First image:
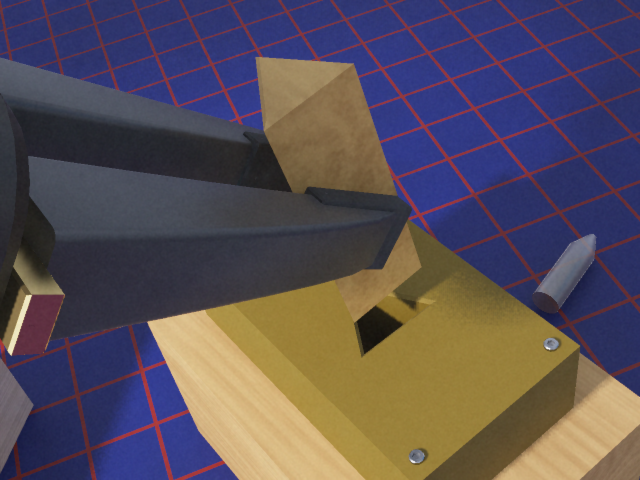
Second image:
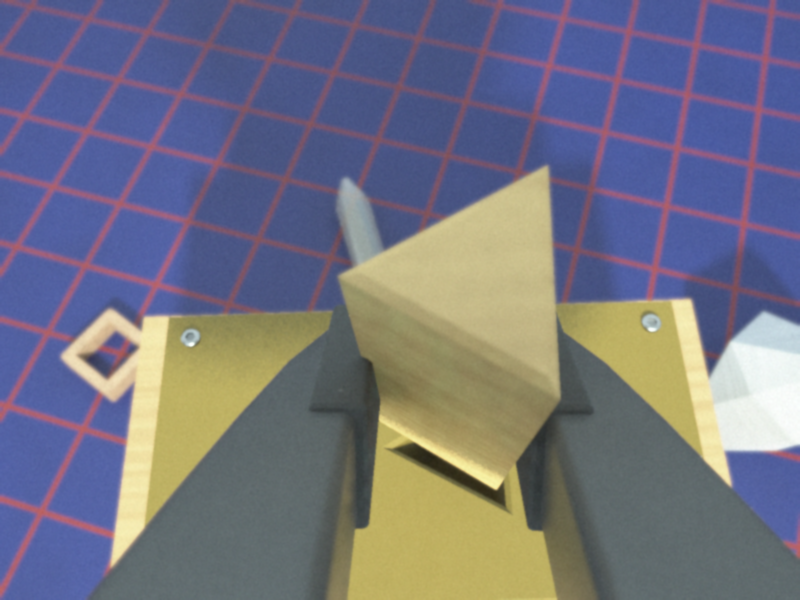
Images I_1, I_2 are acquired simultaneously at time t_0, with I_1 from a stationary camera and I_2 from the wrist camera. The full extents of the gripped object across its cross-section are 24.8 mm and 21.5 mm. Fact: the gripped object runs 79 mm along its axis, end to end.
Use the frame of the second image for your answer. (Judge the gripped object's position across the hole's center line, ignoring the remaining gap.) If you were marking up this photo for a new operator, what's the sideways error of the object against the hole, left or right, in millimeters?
Left, 2.3 mm
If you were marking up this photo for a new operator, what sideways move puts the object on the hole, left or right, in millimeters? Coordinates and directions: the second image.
Right, 2.3 mm
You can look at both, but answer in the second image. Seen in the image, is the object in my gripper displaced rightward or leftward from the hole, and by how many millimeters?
Leftward, 2.3 mm
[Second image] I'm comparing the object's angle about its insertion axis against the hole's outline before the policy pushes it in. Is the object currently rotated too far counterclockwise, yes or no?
No.
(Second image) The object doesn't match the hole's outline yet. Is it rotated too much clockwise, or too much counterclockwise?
It's rotated too much clockwise.
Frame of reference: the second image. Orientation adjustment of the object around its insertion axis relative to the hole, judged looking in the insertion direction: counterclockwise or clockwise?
counterclockwise
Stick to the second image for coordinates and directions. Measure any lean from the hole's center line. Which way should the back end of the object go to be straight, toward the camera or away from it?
Away from the camera, by 9°.
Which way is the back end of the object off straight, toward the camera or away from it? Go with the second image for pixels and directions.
Toward the camera, by 9°.
